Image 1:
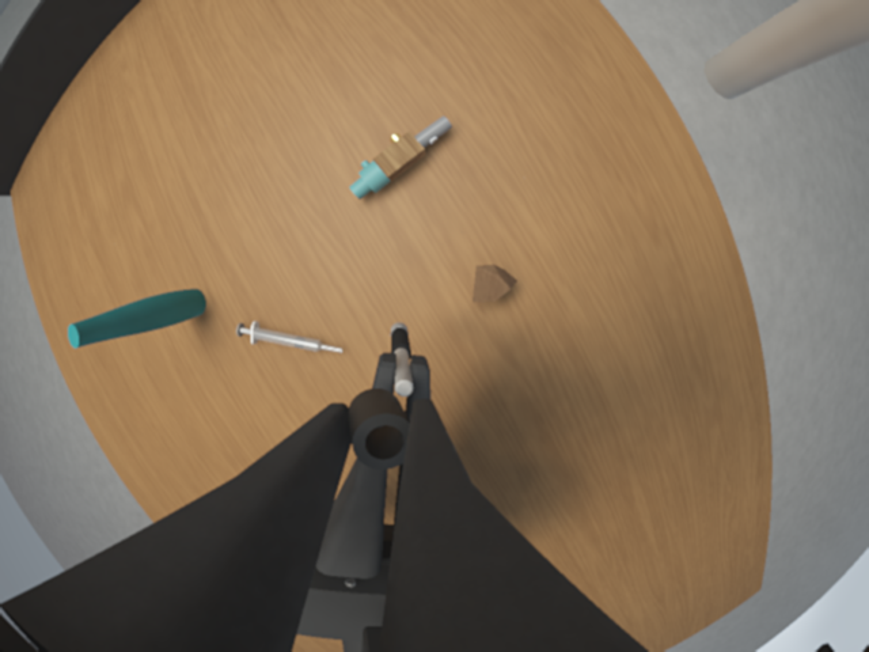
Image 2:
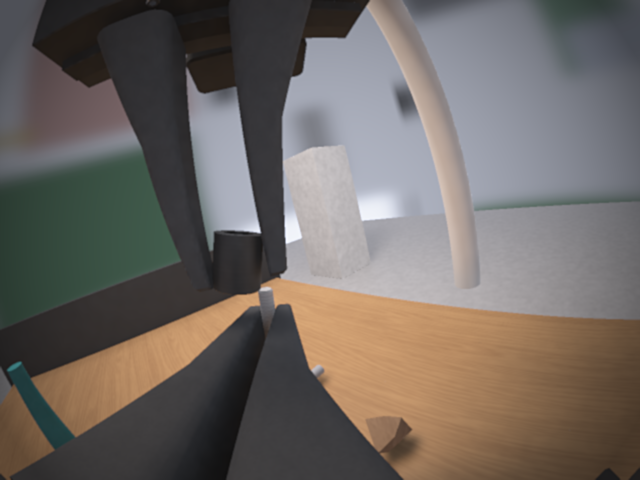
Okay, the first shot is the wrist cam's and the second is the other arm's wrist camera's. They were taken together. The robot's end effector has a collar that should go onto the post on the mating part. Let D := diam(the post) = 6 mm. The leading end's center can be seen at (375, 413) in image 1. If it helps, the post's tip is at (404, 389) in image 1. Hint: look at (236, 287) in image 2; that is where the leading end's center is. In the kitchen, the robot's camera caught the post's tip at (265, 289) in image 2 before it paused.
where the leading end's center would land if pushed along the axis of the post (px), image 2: (238, 297)
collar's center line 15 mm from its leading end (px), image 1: (381, 434)
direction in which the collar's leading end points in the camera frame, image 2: [-0.09, 0.99, 0.11]
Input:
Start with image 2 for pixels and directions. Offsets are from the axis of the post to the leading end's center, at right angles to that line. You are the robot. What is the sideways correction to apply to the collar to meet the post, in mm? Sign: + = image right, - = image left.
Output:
+10.7 mm
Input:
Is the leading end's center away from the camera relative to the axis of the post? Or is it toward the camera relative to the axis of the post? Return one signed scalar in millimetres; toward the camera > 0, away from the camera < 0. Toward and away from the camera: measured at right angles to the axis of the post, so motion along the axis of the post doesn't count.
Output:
5.5
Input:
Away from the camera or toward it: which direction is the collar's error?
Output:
Toward the camera.
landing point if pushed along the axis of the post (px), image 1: (375, 408)
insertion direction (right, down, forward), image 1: [-0.11, -0.22, 0.97]
